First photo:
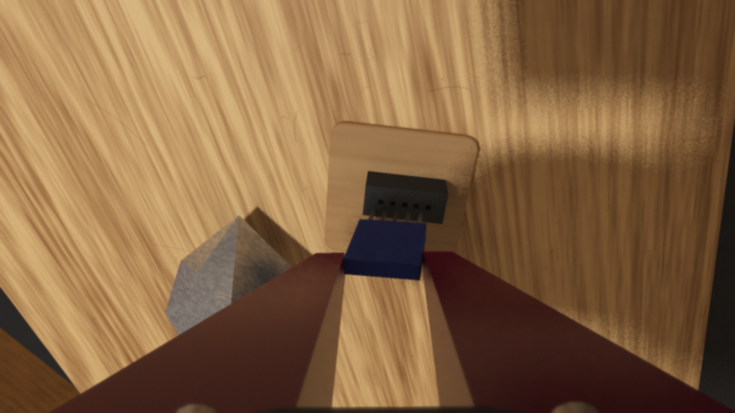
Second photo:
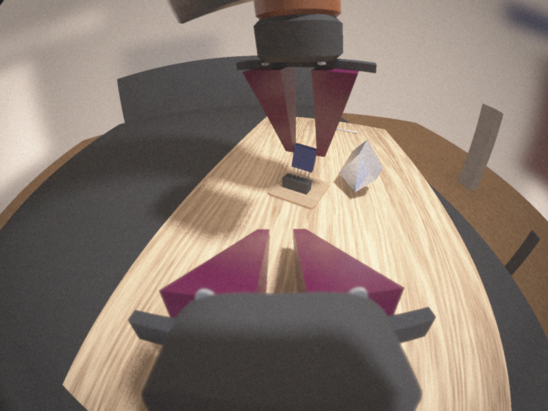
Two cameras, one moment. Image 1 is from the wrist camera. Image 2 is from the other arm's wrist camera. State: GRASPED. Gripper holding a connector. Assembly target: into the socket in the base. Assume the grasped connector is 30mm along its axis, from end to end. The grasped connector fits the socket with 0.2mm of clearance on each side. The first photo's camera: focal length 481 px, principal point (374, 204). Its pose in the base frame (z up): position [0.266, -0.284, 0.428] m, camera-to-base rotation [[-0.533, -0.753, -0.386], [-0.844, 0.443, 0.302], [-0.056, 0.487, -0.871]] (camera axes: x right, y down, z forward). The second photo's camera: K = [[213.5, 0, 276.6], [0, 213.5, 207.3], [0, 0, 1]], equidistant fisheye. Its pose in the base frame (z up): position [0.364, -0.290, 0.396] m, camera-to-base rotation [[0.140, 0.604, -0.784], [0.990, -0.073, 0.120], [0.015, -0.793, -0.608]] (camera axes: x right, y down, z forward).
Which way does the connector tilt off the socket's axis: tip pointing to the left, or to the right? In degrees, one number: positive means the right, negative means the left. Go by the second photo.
-5.0

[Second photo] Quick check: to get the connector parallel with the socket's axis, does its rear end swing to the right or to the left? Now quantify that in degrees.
5.0° left

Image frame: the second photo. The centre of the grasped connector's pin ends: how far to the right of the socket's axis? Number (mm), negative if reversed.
3

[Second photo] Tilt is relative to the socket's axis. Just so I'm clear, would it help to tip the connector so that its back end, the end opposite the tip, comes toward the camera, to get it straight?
No

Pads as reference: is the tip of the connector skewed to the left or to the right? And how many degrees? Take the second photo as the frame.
8.7° left

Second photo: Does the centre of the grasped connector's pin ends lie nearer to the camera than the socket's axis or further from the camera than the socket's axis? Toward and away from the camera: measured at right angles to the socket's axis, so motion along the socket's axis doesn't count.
further

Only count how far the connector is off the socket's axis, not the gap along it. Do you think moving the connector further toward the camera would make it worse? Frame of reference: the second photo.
No

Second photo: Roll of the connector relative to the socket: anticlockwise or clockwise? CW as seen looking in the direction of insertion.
anticlockwise
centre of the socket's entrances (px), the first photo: (404, 205)
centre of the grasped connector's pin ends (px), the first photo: (396, 213)
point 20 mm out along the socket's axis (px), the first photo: (404, 243)
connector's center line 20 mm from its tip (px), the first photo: (387, 248)
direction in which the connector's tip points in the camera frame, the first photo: [0.16, -0.44, 0.89]
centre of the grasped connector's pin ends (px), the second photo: (300, 177)
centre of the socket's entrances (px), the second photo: (297, 178)
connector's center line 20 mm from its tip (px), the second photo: (304, 157)
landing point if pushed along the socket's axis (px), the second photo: (300, 178)
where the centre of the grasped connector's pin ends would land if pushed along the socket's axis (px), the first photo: (396, 211)

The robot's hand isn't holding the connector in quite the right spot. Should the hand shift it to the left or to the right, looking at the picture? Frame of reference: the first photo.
It should shift it to the right.

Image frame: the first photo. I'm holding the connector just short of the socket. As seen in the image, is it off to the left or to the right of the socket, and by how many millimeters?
To the left, 2 mm
